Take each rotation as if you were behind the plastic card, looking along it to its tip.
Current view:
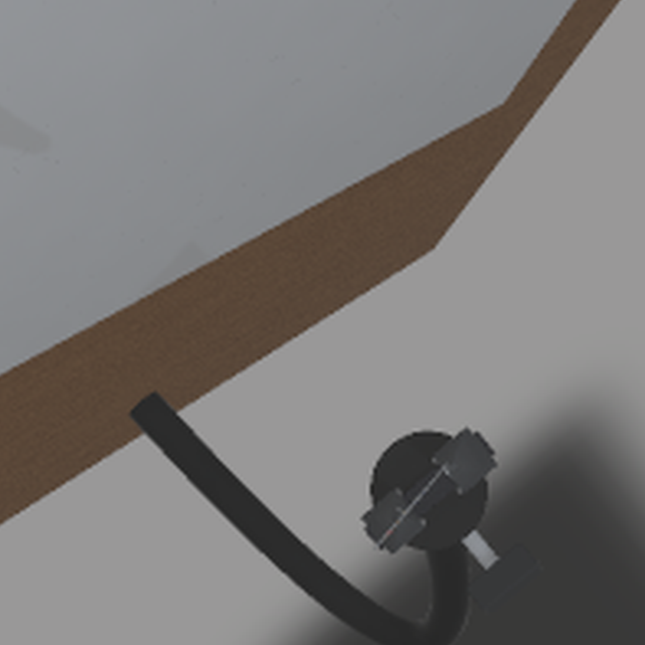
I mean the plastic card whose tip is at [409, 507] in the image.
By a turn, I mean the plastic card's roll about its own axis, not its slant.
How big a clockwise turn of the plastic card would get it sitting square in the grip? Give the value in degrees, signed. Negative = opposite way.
-9
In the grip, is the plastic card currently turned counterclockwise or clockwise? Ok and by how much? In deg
9° clockwise
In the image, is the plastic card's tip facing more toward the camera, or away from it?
toward
